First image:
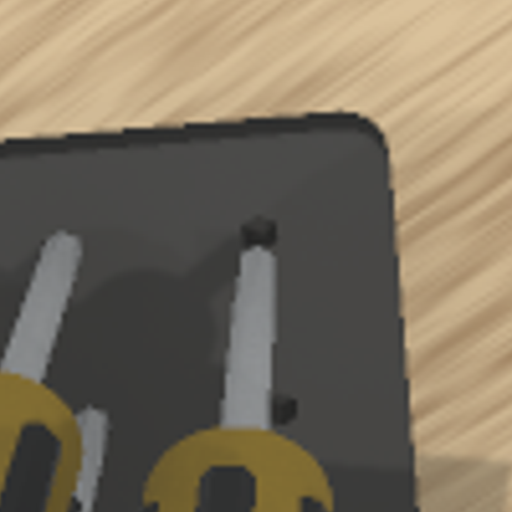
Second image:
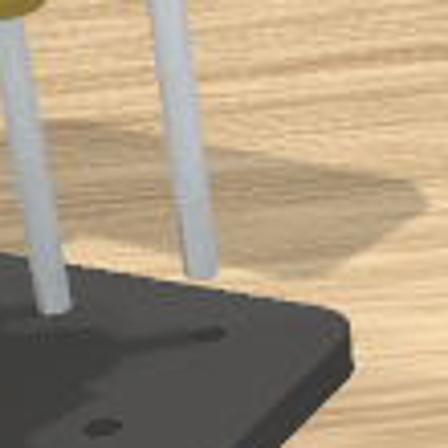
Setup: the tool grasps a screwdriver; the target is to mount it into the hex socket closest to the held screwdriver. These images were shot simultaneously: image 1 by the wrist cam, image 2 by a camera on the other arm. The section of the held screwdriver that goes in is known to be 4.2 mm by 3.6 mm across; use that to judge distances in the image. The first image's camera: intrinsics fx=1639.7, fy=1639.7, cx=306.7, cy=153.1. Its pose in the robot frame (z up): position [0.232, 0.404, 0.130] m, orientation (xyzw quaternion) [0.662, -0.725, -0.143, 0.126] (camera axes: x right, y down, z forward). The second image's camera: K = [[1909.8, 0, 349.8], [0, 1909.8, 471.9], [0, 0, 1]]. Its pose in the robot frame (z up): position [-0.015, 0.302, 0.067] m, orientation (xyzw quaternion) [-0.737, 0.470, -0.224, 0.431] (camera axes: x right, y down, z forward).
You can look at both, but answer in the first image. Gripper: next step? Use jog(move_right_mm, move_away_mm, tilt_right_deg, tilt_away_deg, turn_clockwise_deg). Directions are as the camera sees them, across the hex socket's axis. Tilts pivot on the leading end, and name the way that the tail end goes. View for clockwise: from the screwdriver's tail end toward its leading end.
jog(0.0, 0.2, 0, 0, -10)
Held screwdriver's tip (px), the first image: (257, 262)
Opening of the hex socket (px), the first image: (259, 233)
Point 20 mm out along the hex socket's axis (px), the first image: (252, 315)
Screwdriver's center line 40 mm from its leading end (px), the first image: (241, 464)
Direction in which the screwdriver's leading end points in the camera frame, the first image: [0.01, -0.37, 0.93]
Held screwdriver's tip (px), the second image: (201, 275)
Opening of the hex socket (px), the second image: (208, 334)
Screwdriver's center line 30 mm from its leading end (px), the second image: (170, 30)
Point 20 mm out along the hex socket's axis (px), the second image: (188, 181)
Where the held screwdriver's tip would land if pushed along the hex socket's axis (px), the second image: (209, 334)
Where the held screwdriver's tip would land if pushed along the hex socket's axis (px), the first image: (260, 232)
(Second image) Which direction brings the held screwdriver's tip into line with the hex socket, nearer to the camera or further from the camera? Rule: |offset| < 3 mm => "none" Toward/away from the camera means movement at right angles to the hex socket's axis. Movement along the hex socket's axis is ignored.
none
